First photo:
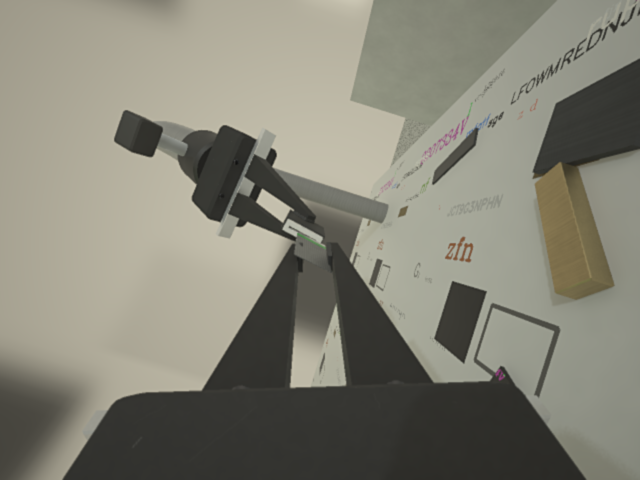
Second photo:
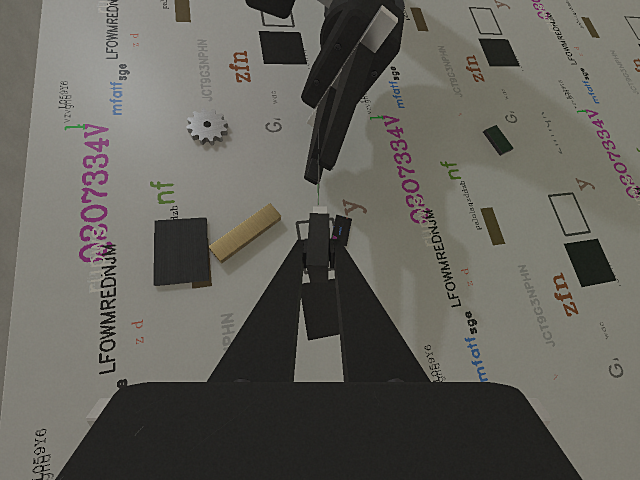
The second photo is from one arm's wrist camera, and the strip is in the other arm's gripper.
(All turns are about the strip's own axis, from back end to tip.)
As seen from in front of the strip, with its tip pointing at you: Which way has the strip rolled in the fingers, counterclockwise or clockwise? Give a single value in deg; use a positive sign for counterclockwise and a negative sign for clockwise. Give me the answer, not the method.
+30
